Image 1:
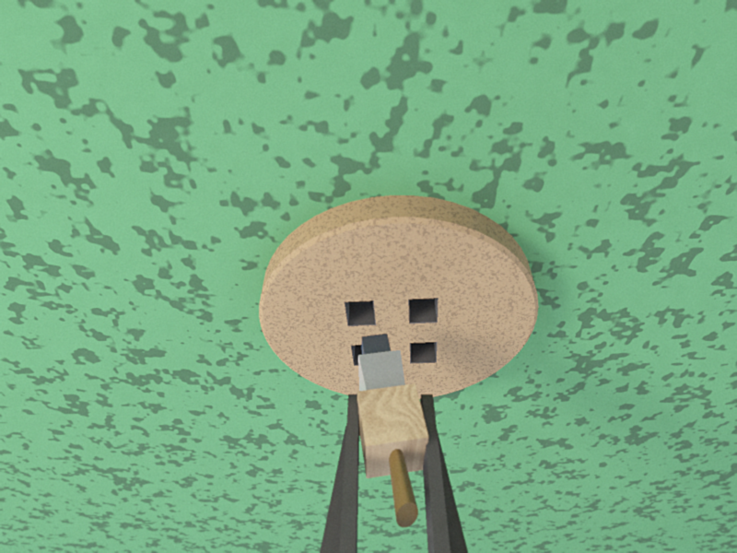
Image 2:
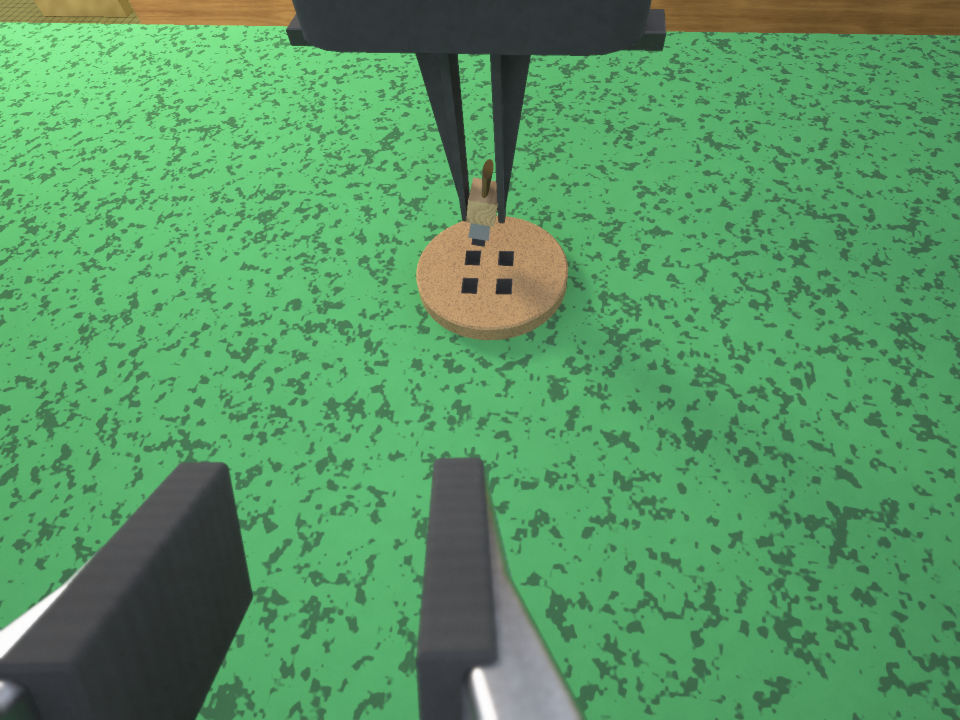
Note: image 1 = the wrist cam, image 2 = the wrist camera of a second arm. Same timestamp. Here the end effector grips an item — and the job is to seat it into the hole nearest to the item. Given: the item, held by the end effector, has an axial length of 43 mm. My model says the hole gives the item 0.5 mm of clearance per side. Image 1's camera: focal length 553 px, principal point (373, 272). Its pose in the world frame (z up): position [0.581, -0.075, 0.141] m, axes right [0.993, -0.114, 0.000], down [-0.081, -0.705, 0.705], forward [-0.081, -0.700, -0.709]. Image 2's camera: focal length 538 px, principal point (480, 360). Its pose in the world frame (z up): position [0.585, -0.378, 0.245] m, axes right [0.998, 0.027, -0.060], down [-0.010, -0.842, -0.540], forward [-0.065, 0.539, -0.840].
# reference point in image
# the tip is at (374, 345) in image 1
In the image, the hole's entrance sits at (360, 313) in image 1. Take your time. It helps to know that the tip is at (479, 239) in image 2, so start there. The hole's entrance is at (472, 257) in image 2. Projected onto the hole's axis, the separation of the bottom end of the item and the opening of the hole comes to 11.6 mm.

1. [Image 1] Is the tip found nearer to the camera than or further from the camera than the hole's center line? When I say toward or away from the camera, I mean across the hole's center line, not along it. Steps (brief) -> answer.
Image 1: tip at (374, 345), hole at (360, 313)
Image 2: tip at (479, 239), hole at (472, 257)
Let g be the gap along the axis, d the offset away from image 1's camera, and s the offset to the right in image 1
s ≈ 3.7 mm
In image 1 it looks 7.8 mm out along the axis: 0.76 g + 0.65 d - 0.01 s = 7.8
In image 2 it looks 8.4 mm out along the axis: 0.69 g - 0.7 d - 0.17 s = 8.4
Solving: g = 11.6 mm, d = -1.5 mm
Final answer: Nearer

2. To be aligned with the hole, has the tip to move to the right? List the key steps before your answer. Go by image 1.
Tip at (374, 345), hole at (360, 313)
Gap along the axis ≈ 11.6 mm
Pushed straight in, it lands at (374, 310)
Its miss has a component of 13.7 px to the right
Scale that way ≈ 3.74 px/mm
Offset = 13.7 / 3.74 = 3.7 mm
Final answer: No

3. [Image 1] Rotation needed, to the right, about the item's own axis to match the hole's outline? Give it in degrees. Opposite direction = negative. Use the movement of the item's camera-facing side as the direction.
-4

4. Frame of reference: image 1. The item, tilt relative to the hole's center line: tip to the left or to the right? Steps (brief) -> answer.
Tip at (374, 345)
30 mm back along its center line: (395, 456)
If it were straight, that would be at (374, 457)
The difference has a component of 21.5 px to the right
At about 4.68 px/mm, that's 21.5 / 4.68 = 4.6 mm
Its tail end leans asin(4.6 / 30) = 9° that way, so its tip points to the left
Final answer: Left
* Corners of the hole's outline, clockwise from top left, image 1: (344, 302), (373, 301), (375, 324), (348, 325)
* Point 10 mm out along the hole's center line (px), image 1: (359, 343)
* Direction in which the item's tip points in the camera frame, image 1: [-0.15, -0.70, 0.69]
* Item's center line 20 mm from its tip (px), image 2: (483, 208)
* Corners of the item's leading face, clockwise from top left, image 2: (474, 232), (486, 234), (484, 246), (471, 244)
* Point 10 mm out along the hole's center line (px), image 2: (471, 243)
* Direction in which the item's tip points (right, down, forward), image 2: [-0.09, 0.51, 0.85]
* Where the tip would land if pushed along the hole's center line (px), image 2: (480, 256)

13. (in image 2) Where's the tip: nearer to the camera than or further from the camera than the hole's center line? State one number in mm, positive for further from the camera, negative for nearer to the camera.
0.6
